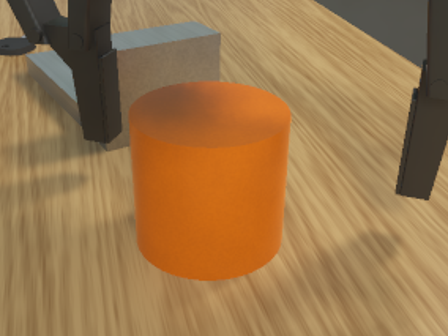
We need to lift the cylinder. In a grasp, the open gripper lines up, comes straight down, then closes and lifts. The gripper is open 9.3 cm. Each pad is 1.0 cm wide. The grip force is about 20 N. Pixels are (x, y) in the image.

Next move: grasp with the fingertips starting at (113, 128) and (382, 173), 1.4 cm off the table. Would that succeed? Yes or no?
No
